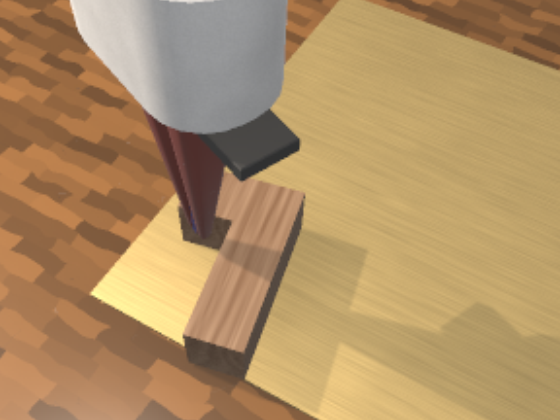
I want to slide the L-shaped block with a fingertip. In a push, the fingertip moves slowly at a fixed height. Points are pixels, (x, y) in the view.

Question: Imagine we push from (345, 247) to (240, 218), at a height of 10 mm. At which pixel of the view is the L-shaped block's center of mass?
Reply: (240, 259)

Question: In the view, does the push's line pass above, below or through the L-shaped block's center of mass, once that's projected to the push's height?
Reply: Above it

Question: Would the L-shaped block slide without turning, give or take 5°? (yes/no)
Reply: no
